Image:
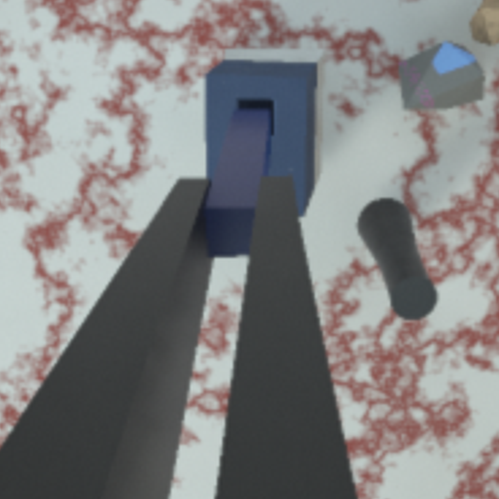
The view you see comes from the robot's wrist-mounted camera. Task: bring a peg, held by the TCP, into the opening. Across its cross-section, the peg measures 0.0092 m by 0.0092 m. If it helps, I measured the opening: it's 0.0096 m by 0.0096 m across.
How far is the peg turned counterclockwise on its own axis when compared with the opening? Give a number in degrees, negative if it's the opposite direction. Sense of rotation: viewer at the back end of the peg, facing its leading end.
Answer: 2.2
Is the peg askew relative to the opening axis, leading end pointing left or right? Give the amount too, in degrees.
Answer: 7.6 degrees left
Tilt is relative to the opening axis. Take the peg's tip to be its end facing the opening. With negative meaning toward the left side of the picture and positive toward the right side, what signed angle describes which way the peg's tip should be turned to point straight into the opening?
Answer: +7.6°
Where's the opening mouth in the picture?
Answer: (255, 117)
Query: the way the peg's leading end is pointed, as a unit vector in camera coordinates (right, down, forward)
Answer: [0.00, -0.31, 0.95]
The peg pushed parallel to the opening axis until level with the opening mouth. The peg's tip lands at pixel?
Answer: (260, 117)
